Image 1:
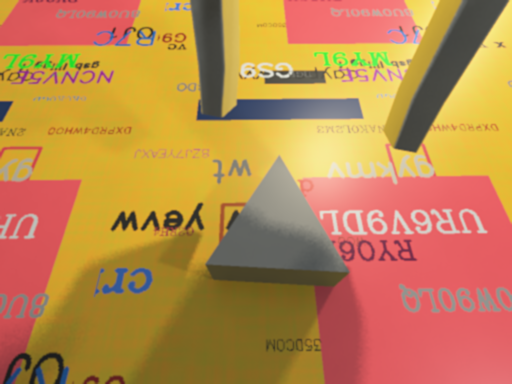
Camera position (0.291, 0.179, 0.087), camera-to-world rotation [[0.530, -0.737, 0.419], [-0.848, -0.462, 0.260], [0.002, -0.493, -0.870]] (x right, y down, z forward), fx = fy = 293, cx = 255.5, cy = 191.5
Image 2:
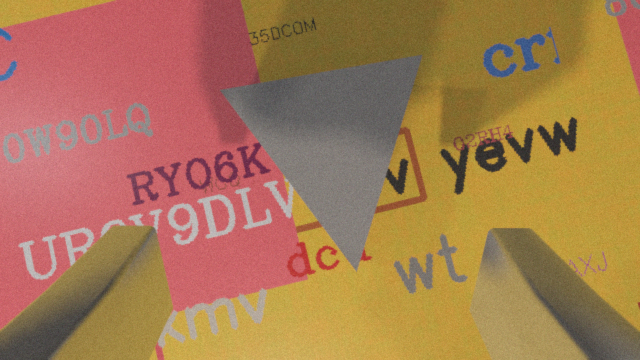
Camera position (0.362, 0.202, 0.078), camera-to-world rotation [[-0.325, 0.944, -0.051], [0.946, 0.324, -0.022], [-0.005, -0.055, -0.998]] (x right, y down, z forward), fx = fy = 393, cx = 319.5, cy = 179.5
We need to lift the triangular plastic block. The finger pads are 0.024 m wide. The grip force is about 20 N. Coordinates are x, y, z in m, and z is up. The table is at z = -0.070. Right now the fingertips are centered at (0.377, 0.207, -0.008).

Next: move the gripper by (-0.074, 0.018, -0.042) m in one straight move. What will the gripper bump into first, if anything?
The triangular plastic block
